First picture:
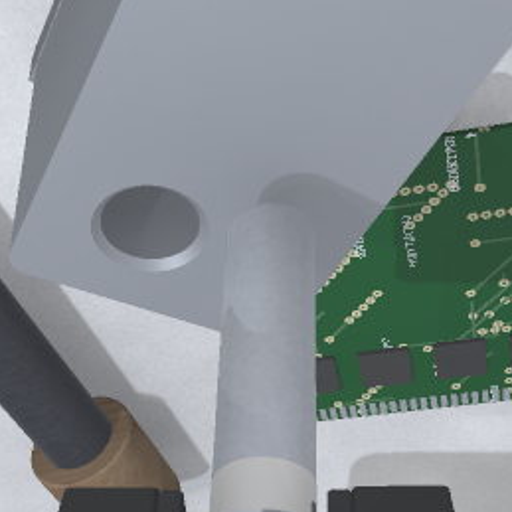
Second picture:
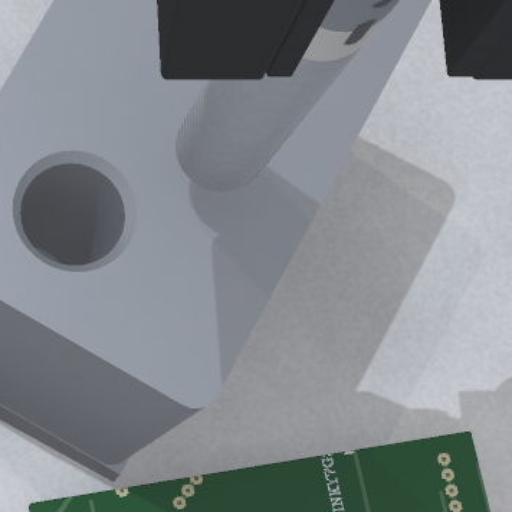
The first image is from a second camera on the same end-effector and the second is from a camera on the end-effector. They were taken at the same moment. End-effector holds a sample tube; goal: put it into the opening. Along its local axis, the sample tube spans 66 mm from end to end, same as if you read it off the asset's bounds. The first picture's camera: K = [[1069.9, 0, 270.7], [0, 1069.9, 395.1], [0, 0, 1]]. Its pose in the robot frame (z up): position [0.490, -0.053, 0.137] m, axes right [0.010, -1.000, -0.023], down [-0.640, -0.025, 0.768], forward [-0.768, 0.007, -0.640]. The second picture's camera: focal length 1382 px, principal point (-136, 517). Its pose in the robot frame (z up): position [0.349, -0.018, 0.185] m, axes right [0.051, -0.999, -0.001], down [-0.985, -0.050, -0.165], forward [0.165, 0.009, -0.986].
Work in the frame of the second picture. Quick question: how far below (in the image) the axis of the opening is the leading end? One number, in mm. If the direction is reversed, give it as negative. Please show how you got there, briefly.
Leading end at (218, 150), opening at (74, 210)
Gap along the axis ≈ 6.3 mm
Pushed straight in, it lands at (200, 173)
Its miss has a component of 40.7 px toward the top of the picture
Scale that way ≈ 8.86 px/mm
Offset = 40.7 / 8.86 = 4.6 mm
Final answer: -4.6
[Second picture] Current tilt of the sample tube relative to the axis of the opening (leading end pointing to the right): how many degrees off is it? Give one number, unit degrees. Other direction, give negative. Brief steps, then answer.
Leading end at (218, 150)
10 mm back along its center line: (245, 113)
If it were straight, that would be at (251, 110)
The difference has a component of 6.8 px to the left
At about 10.05 px/mm, that's 6.8 / 10.05 = 0.7 mm
Its back end leans asin(0.7 / 10) = 4° that way, so its leading end points to the right
Final answer: 4
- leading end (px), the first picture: (271, 231)
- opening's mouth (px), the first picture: (150, 230)
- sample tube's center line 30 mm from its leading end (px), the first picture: (264, 463)
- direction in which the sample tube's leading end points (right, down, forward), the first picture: [0.02, -0.81, 0.59]
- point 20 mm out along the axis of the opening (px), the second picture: (121, 137)
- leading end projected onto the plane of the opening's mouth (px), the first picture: (268, 192)
